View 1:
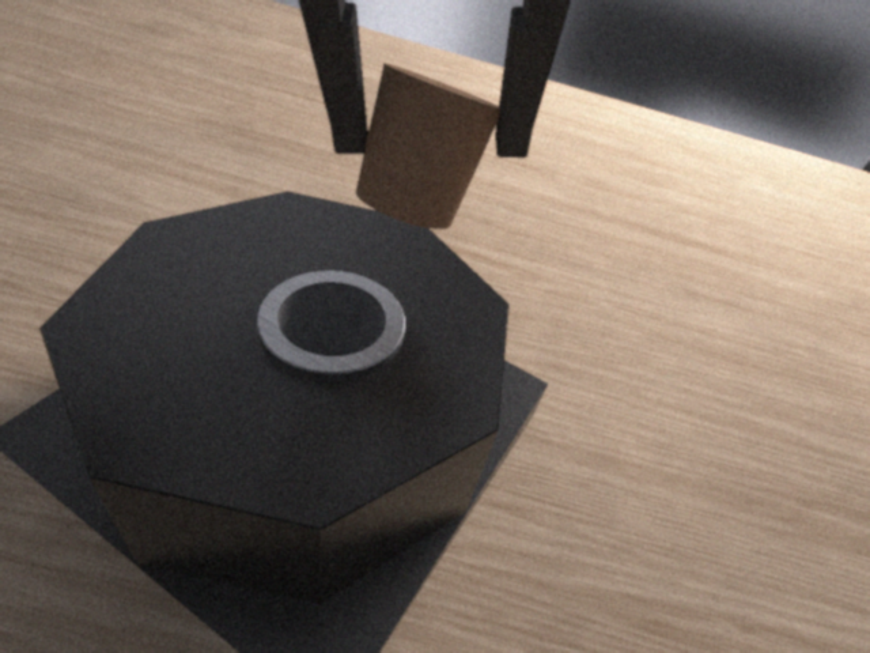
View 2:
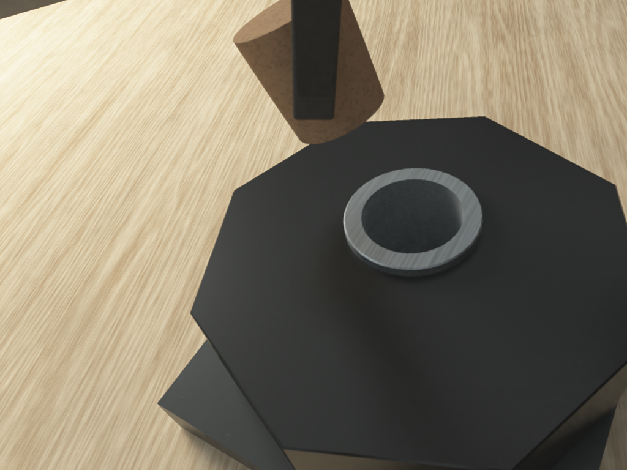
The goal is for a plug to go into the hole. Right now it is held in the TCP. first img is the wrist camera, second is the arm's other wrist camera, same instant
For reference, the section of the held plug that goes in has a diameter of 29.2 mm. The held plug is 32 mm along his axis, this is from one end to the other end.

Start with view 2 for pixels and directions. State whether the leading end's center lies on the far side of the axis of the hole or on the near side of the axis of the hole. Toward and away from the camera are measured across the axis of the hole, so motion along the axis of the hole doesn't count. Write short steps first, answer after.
View 2: leading end at (340, 114), hole at (411, 214)
View 1: leading end at (404, 207), hole at (332, 316)
Let g be the gap along the axis, d the offset away from view 2's camera, and s the offset to the right in view 2
s ≈ -17.0 mm
In view 2 it looks 29.3 mm out along the axis: 0.68 g + 0.73 d + 0.06 s = 29.3
In view 1 it looks 18.1 mm across the axis (right is positive): 0.99 d - 0.1 s = 18.1
Solving: g = 26.8 mm, d = 16.6 mm
So: far side
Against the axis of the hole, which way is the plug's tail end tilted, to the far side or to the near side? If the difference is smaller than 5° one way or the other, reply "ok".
far side
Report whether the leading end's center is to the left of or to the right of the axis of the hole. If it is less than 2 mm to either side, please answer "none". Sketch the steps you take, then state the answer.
Leading end at (340, 114), hole at (411, 214)
Gap along the axis ≈ 27.0 mm
Pushed straight in, it lands at (351, 183)
Its miss has a component of 55.5 px left
Scale that way ≈ 3.26 px/mm
Offset = 55.5 / 3.26 = 17.0 mm
So: left
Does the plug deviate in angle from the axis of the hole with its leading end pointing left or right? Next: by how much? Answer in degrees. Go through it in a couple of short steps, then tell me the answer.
Leading end at (340, 114)
30 mm back along its center line: (288, 16)
If it were straight, that would be at (322, 13)
The difference has a component of 36.1 px left
At about 4.02 px/mm, that's 36.1 / 4.02 = 9.0 mm
Its tail end leans asin(9.0 / 30) = 17° that way, so its leading end points right
So: 17° right
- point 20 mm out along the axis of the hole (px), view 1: (334, 260)
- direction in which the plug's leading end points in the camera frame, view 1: [-0.33, 0.84, 0.42]
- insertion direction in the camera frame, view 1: [-0.15, 0.70, 0.70]
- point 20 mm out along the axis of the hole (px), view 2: (408, 163)
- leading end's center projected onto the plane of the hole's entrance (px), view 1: (394, 283)
